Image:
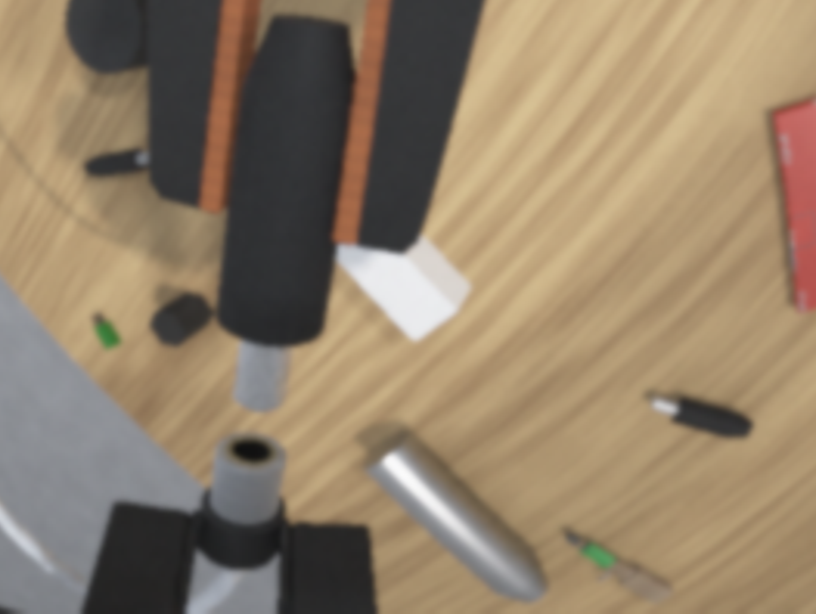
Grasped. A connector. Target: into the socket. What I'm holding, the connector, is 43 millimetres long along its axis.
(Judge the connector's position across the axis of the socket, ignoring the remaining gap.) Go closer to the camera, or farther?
Farther.
